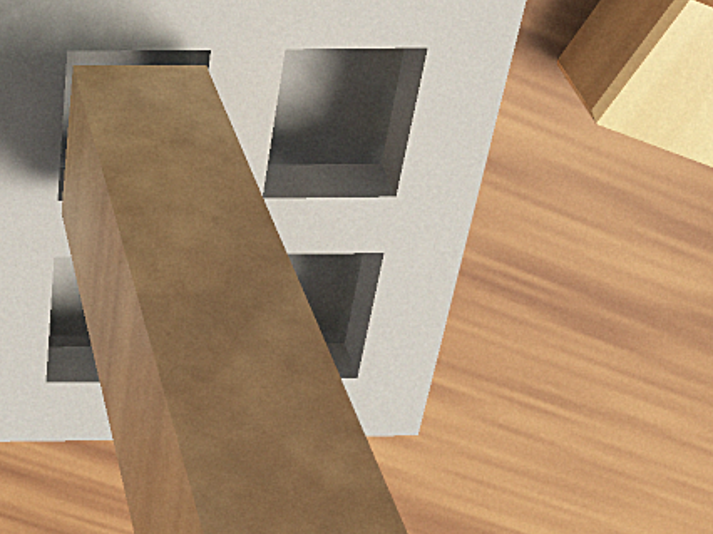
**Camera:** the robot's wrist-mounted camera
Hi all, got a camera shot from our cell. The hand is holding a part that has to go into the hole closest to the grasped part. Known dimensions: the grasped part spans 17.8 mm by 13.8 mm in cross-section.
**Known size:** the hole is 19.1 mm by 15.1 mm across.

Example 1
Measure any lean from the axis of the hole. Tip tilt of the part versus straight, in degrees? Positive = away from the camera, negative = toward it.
+3.3°

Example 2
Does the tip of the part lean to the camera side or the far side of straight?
It leans to the far side, by 3.3°.

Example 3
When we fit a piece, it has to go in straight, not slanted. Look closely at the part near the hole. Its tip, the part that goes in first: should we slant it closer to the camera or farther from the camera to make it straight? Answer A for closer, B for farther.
A

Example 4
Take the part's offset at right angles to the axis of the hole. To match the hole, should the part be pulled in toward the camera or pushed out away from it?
Pushed out

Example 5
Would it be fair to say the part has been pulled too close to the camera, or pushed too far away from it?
pulled

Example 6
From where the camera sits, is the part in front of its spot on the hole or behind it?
in front

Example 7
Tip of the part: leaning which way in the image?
Left

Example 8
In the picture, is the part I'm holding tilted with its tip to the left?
Yes
